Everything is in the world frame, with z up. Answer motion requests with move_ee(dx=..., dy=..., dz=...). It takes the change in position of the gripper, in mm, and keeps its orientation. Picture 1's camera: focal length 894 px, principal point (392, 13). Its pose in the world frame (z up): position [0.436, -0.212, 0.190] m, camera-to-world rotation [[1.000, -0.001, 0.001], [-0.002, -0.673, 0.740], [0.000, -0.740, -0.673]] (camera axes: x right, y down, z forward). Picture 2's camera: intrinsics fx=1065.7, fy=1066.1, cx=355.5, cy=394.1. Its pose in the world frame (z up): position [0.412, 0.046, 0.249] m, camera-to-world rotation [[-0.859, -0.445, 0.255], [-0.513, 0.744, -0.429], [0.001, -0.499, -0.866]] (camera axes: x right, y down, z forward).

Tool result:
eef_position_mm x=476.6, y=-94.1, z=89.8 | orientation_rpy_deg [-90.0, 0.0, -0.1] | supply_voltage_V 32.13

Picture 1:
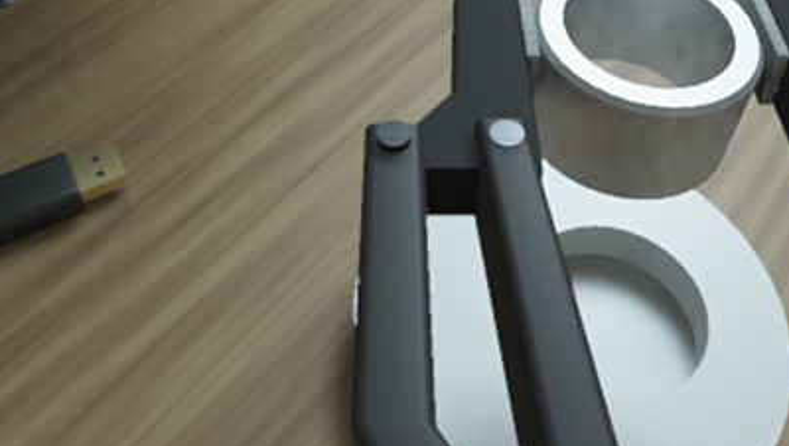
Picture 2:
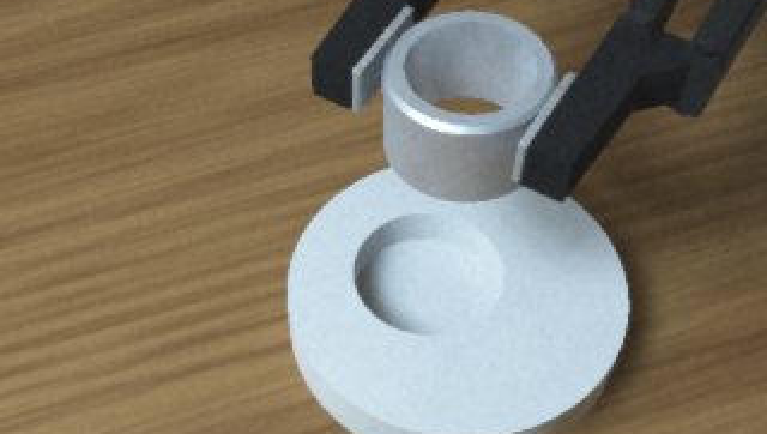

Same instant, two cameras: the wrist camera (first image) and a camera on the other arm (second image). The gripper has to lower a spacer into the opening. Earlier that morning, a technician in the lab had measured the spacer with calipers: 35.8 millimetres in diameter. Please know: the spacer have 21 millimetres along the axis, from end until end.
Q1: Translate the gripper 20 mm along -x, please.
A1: move_ee(dx=-20.0, dy=0.0, dz=0.0)
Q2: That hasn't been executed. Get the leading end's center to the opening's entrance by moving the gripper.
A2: move_ee(dx=7.1, dy=-3.6, dz=-57.6)
